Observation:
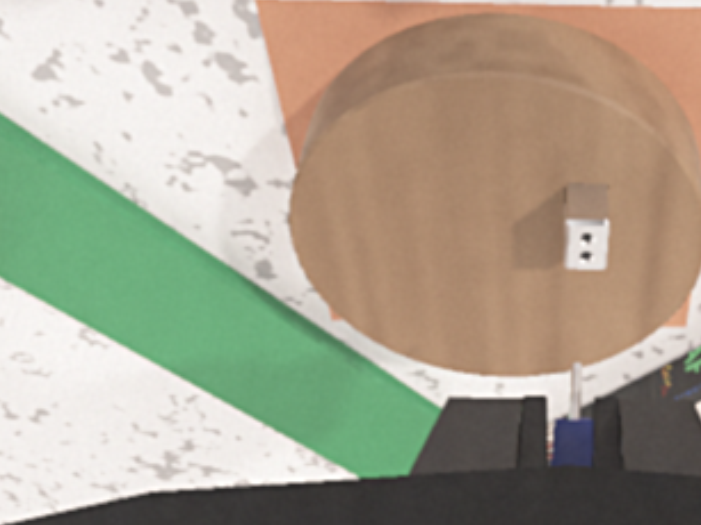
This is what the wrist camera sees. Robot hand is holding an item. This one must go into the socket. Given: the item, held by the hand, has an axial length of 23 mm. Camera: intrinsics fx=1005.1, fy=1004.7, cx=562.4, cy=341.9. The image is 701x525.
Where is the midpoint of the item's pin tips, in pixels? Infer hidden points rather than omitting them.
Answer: [576, 374]

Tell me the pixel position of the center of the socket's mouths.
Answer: [586, 247]

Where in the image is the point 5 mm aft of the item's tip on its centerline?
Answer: [574, 417]

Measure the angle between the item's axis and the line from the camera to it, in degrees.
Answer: 53°

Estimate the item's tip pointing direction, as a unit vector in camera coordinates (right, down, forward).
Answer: [0.05, -0.78, 0.62]

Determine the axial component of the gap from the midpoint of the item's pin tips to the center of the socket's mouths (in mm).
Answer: 12.2 mm

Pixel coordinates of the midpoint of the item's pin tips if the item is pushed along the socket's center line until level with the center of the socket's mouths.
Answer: [577, 282]

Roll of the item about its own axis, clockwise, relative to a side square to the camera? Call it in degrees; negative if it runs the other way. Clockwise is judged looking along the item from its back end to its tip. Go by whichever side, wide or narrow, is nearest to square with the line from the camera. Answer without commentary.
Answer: -1

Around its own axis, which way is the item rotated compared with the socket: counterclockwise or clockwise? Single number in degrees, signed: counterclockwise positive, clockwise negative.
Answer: +1

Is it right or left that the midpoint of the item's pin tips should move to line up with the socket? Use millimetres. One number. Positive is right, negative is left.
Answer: +0.9

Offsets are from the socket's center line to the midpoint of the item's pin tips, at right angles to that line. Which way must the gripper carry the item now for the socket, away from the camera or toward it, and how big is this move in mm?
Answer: Toward the camera, 4.9 mm.
